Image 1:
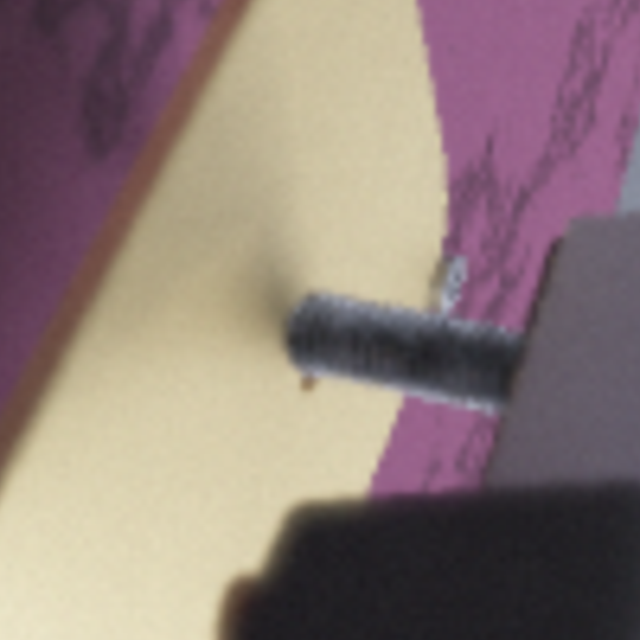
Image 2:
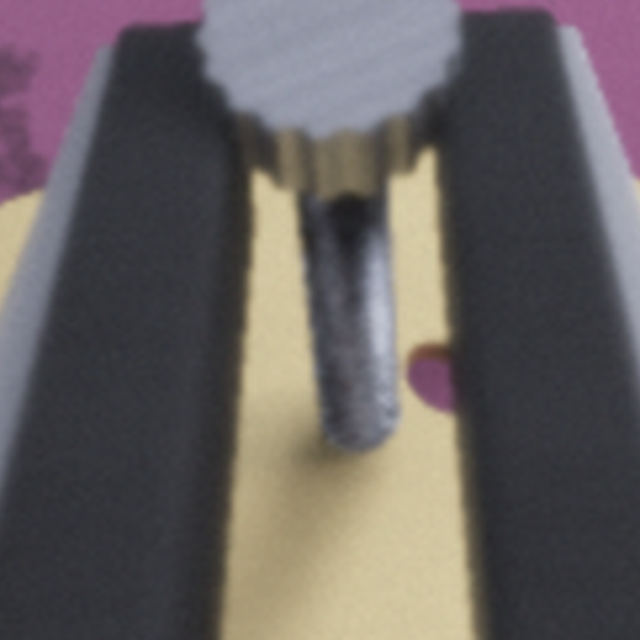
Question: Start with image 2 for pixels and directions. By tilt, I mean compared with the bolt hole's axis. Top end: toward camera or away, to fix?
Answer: away

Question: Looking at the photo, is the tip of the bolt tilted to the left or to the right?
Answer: To the right.

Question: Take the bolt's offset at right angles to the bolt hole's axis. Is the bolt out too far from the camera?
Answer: No

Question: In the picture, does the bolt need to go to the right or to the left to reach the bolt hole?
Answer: It needs to go to the right.
